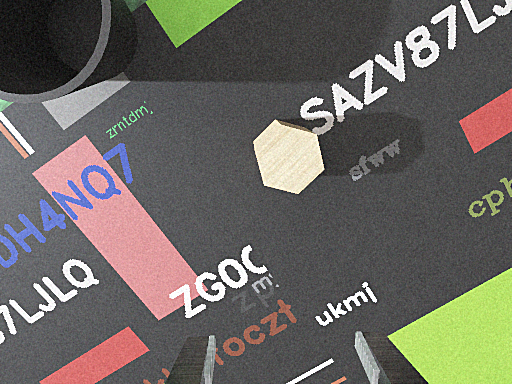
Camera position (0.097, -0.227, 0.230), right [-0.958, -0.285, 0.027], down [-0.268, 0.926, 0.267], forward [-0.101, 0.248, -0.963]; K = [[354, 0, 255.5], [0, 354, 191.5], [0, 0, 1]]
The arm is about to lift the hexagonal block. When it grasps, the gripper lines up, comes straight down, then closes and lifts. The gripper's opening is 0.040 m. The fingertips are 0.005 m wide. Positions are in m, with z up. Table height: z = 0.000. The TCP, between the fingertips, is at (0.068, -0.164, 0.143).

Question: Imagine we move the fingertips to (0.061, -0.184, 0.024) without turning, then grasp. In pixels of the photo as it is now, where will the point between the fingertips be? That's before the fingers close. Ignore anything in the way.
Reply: (284, 182)

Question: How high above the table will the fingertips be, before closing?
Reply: 0.024 m

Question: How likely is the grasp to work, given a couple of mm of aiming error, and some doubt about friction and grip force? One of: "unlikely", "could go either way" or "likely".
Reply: could go either way

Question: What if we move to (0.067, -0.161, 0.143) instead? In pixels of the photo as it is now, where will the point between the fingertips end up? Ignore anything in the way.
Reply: (284, 350)

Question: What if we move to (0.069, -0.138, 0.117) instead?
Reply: (253, 351)
